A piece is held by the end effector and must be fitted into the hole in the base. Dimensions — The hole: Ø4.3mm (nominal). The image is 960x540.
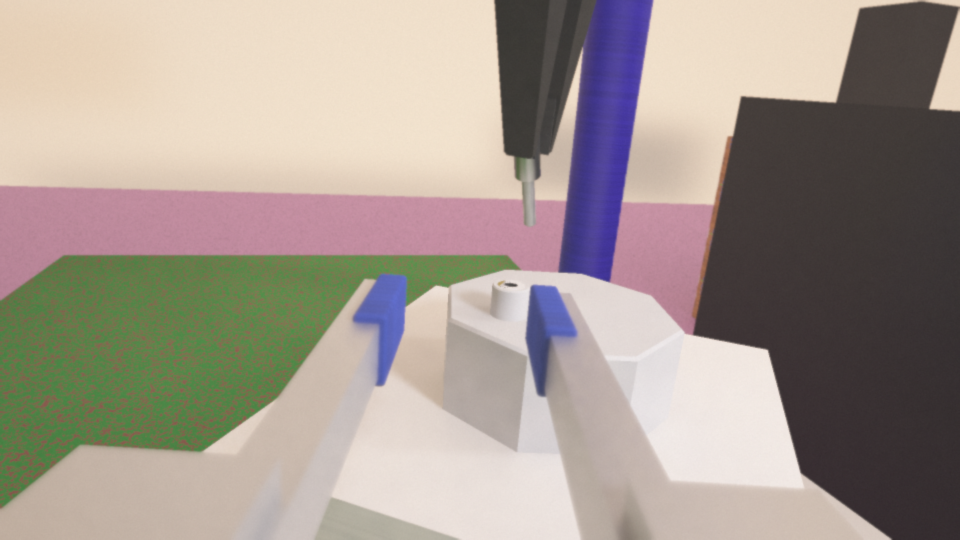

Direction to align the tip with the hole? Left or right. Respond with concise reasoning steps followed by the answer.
Tip at (529, 224), hole at (511, 285)
Gap along the axis ≈ 17.9 mm
Pushed straight in, it lands at (524, 276)
Its miss has a component of 12.4 px right
Scale that way ≈ 3.06 px/mm
Offset = 12.4 / 3.06 = 4.1 mm
Answer: left
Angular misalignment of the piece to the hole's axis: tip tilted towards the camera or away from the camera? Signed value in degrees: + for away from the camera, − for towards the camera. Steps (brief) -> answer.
If it were straight, the piece would be seen about 77° from end-on
It's seen about 57° from end-on
Its top leans 77 - 57 = 20° towards the camera, so its tip points away from the camera
Answer: 20
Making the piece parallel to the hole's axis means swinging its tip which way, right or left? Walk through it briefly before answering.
Tip at (529, 224)
20 mm back along its center line: (527, 169)
If it were straight, that would be at (536, 162)
The difference has a component of 8.1 px left
At about 3.23 px/mm, that's 8.1 / 3.23 = 2.5 mm
Its top leans asin(2.5 / 20) = 7° that way, so its tip points right
Answer: left
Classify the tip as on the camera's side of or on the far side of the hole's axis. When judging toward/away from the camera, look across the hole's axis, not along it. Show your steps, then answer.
Tip at (529, 224), hole at (511, 285)
Gap along the axis ≈ 17.9 mm
Pushed straight in, it lands at (524, 276)
Its miss has a component of 10.0 px away from the camera
Scale that way ≈ 0.97 px/mm
Offset = 10.0 / 0.97 = 10.3 mm
Answer: far side
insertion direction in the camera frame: [-0.08, 0.95, 0.31]
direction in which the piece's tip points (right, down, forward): [0.08, 0.79, 0.61]
